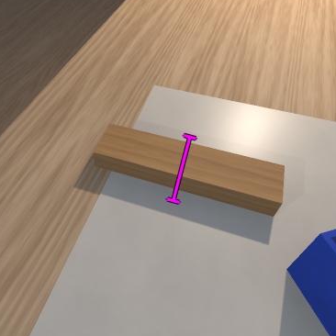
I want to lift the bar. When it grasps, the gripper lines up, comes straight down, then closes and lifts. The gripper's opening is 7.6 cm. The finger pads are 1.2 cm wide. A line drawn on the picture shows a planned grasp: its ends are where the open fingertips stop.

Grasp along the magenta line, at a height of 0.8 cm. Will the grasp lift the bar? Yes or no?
Yes
